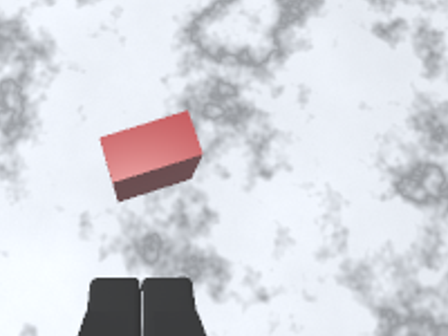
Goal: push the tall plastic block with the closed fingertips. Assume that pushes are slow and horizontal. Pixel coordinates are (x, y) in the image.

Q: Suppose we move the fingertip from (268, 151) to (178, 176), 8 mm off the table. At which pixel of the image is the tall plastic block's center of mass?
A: (149, 160)

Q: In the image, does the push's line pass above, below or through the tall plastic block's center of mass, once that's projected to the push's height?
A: Below it

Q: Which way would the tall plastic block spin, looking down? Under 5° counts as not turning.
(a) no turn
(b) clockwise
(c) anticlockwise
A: b
